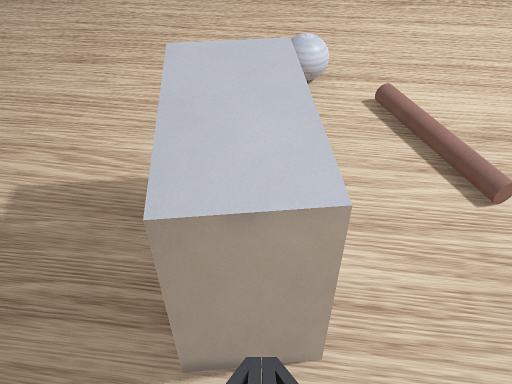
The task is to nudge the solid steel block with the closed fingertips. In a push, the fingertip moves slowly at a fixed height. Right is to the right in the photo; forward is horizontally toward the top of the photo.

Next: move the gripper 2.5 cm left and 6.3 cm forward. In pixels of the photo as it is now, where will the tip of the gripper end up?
(198, 225)

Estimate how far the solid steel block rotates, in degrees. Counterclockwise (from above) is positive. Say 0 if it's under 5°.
-12

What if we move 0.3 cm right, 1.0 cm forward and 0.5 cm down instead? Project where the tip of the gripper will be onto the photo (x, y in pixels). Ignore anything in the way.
(269, 359)

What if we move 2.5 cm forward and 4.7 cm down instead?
(260, 371)
